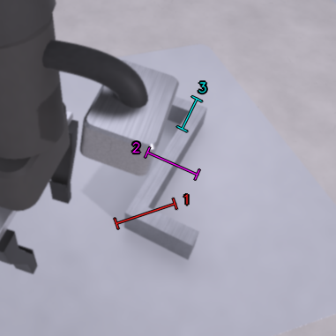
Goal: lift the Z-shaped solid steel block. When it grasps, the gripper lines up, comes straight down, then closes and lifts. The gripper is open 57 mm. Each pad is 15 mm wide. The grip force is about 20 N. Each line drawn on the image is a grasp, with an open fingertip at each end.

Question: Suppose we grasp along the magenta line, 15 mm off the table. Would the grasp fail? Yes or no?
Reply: No
